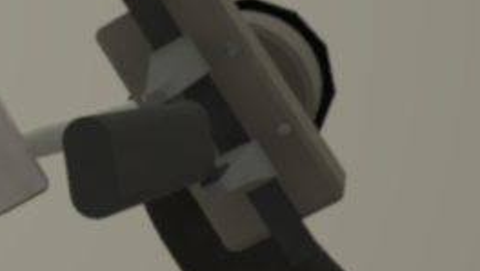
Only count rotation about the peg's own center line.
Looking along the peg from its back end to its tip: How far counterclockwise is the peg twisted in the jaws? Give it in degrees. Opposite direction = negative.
22.3
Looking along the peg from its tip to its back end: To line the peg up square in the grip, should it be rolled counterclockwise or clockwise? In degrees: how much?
counterclockwise, 22.3°
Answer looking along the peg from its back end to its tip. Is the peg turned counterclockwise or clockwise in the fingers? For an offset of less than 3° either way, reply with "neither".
counterclockwise
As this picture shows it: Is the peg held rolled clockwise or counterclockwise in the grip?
clockwise
